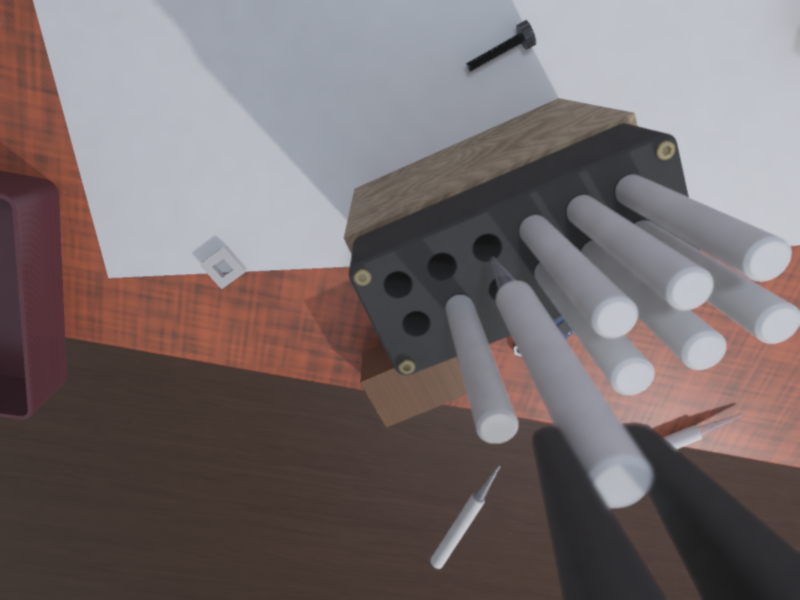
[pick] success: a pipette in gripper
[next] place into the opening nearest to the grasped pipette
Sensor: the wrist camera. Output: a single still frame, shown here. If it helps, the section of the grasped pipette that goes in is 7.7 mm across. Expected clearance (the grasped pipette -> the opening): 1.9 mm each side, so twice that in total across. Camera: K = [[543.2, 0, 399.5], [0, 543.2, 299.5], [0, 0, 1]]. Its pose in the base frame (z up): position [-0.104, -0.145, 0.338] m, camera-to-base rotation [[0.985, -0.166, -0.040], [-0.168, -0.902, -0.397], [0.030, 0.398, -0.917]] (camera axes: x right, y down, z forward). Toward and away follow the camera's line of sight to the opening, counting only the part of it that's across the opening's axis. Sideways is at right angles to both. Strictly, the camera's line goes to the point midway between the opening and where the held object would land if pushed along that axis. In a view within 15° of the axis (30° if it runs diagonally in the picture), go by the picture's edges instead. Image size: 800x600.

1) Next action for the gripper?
It's lined up and straight, so guide it straight in.
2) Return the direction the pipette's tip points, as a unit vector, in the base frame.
[0.00, 0.00, -1.00]
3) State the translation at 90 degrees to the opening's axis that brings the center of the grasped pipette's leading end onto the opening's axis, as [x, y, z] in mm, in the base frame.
[0.7, -0.8, 0.0]
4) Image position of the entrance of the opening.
[487, 248]
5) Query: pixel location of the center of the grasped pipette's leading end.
[492, 258]
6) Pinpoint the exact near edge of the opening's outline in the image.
[480, 235]
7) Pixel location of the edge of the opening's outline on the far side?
[494, 260]
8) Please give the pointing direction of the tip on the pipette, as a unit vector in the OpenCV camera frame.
[-0.03, -0.40, 0.92]
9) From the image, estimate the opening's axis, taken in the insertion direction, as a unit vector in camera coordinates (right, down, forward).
[-0.03, -0.40, 0.92]
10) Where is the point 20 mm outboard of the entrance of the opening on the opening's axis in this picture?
[497, 265]
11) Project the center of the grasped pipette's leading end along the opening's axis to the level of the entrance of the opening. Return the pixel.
[485, 246]
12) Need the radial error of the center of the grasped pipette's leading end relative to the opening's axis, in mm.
1.0 mm
